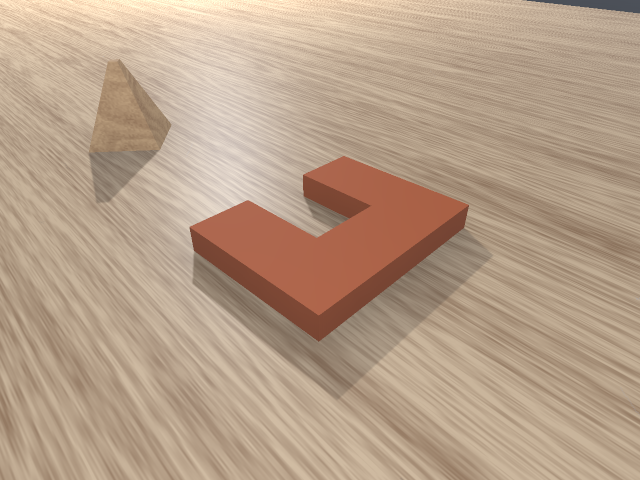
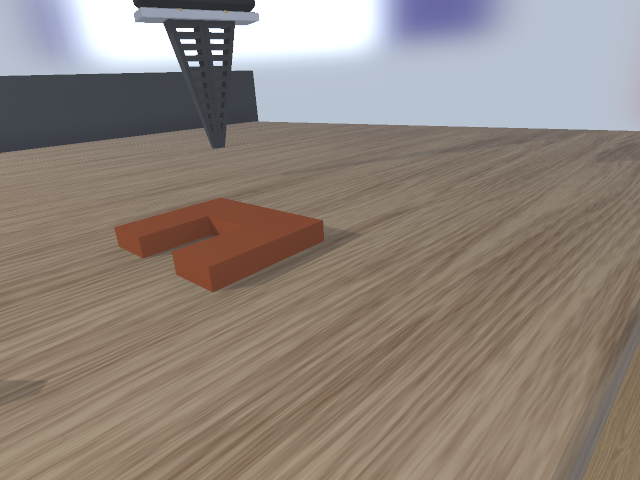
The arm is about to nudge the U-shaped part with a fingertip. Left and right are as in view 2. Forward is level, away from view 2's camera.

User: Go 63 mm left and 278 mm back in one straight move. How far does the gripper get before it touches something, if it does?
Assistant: About 261 mm
